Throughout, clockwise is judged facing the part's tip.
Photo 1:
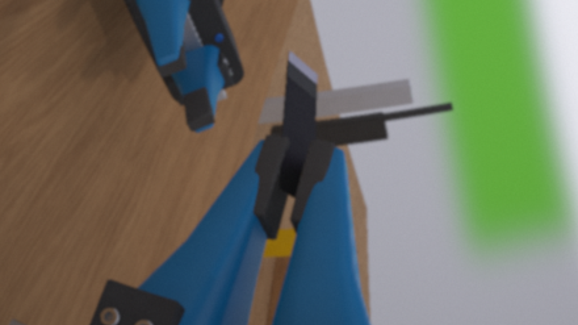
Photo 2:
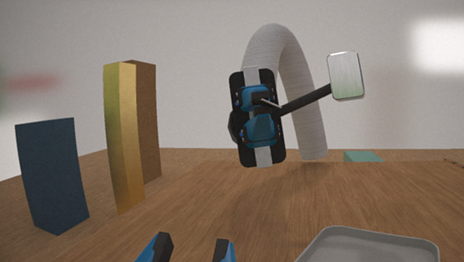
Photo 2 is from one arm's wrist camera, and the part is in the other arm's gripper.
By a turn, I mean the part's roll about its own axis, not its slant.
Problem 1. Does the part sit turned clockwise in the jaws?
Yes
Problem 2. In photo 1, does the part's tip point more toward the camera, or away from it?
Away
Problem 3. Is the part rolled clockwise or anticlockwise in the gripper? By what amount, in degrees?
Clockwise, 29°
